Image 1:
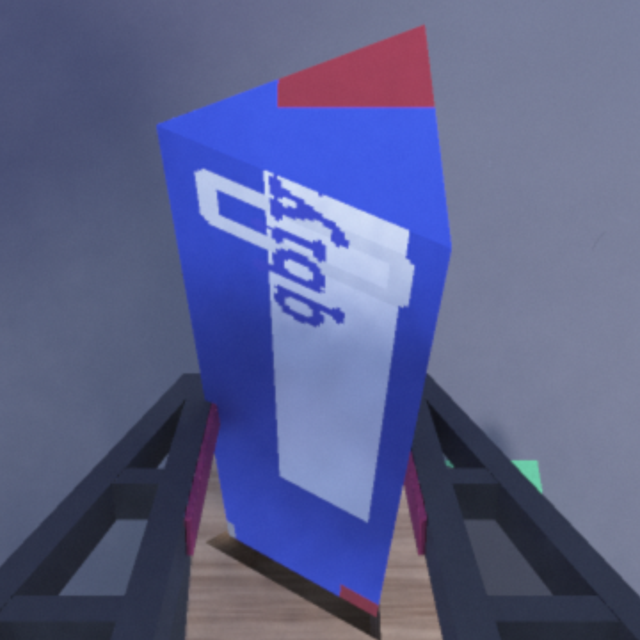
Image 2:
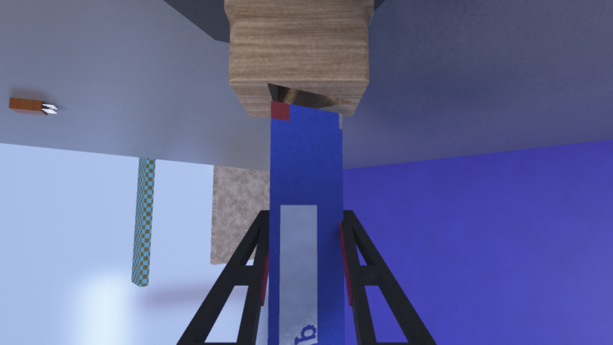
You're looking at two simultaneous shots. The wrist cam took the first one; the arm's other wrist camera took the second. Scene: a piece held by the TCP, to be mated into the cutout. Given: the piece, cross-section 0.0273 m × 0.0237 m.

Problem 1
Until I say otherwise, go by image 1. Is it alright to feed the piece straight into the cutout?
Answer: Yes. It's lined up and straight, so slide it straight in.
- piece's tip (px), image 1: (324, 534)
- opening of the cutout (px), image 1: (319, 542)
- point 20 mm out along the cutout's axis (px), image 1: (320, 491)
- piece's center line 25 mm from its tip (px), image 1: (327, 465)
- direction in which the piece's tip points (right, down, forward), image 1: [0.00, 0.56, 0.83]
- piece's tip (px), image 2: (297, 113)
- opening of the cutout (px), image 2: (300, 101)
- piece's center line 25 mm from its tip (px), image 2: (297, 183)
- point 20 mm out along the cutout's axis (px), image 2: (299, 156)
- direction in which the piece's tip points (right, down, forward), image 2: [0.00, -0.99, 0.11]
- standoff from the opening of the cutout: 4.6 mm
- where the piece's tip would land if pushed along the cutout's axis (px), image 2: (297, 101)
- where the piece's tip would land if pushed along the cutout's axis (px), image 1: (324, 545)
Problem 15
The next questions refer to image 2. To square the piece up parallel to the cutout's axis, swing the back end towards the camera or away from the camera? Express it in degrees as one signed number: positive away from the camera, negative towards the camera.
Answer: 0
